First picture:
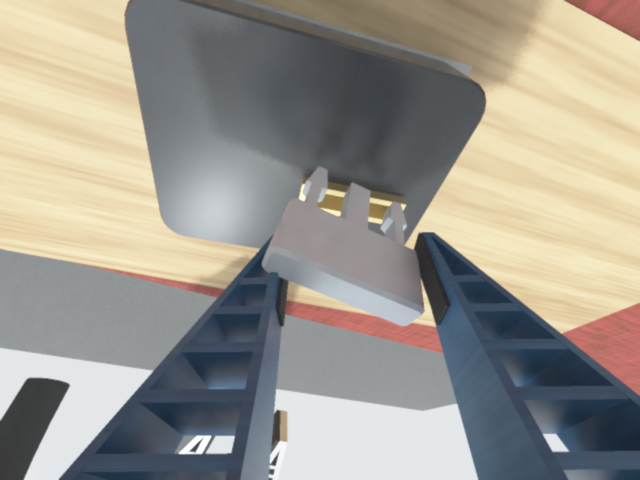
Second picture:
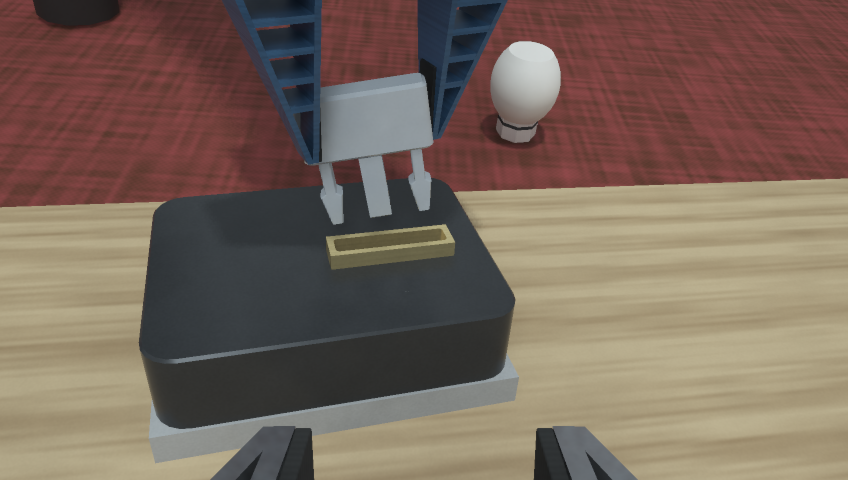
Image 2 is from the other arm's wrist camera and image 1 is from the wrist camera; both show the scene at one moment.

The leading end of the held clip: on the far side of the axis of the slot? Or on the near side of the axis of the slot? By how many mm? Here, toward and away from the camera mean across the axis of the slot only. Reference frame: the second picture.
far side, 8.5 mm
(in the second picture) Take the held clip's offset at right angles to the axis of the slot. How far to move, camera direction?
8.5 mm toward the camera.
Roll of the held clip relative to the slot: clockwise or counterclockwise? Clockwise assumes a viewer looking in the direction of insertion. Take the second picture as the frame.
clockwise
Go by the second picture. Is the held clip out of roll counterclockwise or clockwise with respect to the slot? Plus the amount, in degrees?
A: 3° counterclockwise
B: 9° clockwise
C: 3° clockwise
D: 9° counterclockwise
B
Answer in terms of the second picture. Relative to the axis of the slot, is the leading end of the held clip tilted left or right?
right
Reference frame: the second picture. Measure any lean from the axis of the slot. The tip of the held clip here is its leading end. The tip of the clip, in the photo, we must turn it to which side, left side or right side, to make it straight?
left
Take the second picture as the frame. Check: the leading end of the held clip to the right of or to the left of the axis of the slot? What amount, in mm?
left, 3.3 mm
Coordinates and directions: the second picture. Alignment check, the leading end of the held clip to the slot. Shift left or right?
right
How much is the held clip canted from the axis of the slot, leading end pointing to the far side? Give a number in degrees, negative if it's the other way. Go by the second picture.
3
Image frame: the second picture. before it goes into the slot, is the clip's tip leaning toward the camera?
no
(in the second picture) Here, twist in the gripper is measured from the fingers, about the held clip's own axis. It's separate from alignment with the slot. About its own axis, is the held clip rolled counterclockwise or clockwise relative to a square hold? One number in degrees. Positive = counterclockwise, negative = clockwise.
-23
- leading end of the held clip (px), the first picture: [357, 192]
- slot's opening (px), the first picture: [351, 206]
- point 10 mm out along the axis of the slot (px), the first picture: [353, 223]
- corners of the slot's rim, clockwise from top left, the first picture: [307, 189], [399, 208], [392, 221], [303, 204]
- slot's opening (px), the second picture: [390, 239]
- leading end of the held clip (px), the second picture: [380, 211]
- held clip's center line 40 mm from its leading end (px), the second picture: [358, 95]
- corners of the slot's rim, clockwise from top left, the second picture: [332, 239], [441, 228], [447, 239], [336, 251]
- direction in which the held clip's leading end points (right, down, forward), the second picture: [0.12, 0.79, 0.60]
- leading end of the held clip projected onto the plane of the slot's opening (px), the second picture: [380, 224]
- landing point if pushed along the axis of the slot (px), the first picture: [355, 185]
